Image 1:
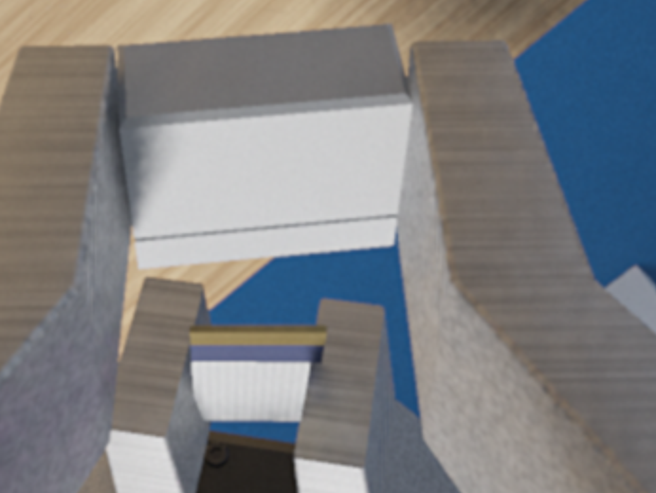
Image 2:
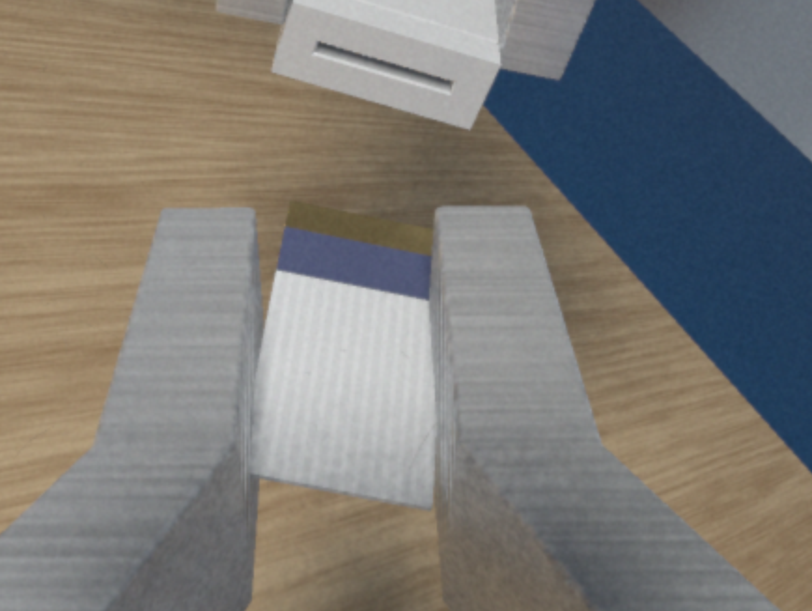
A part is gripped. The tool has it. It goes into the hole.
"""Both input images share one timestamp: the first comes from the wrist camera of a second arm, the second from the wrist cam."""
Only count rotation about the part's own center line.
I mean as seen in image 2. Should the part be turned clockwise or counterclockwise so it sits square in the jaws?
counterclockwise
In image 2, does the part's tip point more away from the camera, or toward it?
away
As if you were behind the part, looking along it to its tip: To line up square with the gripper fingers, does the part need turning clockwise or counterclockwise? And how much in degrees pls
10° counterclockwise
